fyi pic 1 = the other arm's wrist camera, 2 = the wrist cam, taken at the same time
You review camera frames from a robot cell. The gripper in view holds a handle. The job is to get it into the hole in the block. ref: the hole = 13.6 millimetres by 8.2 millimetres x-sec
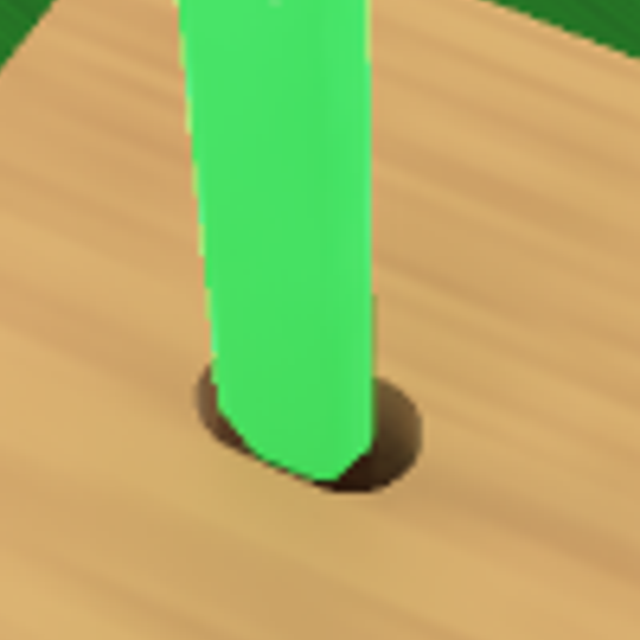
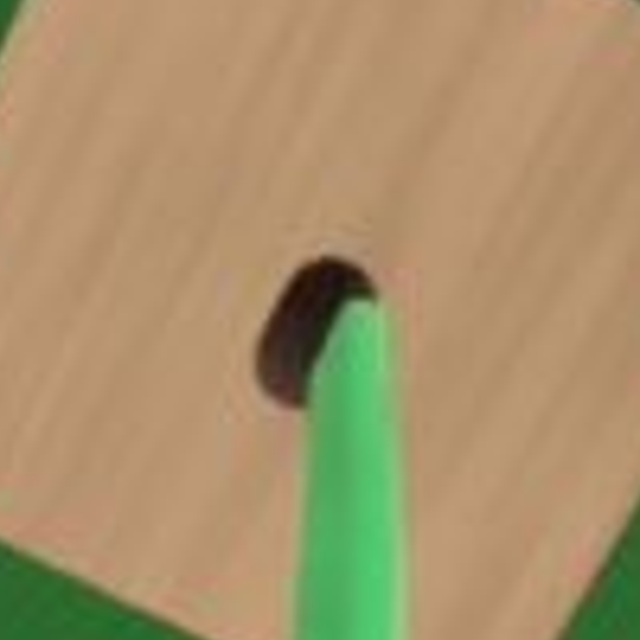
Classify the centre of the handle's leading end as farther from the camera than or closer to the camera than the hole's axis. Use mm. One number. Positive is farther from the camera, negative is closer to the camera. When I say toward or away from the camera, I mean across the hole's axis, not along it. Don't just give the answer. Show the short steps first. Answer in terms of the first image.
The first image: leading end at (298, 453), hole at (309, 414)
The second image: leading end at (347, 340), hole at (314, 333)
Let g be the gap along the axis, d the offset away from the first image's camera, and s the offset to the right in the first image
s ≈ -0.7 mm
In the first image it looks -2.2 mm out along the axis: 0.56 g + 0.83 d = -2.2
In the second image it looks 2.8 mm across the axis (right is positive): -0.99 d - 0.15 s = 2.8
Solving: g = 0.1 mm, d = -2.7 mm
=> -2.7
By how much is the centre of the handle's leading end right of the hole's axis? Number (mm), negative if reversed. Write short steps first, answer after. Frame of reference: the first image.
Leading end at (298, 453), hole at (309, 414)
Gap along the axis ≈ 0.2 mm
Pushed straight in, it lands at (298, 455)
Its miss has a component of 13.0 px left
Scale that way ≈ 17.72 px/mm
Offset = 13.0 / 17.72 = 0.7 mm
=> -0.7
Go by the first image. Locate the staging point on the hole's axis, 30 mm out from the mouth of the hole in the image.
(292, 57)
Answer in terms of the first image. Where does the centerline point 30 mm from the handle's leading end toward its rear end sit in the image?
(277, 101)
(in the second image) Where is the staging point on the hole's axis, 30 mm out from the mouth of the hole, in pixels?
(306, 431)
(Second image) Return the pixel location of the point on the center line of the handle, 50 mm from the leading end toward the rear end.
(345, 532)
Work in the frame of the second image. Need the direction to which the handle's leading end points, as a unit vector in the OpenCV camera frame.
[0.02, -0.35, 0.94]
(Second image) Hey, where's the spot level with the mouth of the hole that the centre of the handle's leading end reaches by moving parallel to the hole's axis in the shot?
(347, 340)
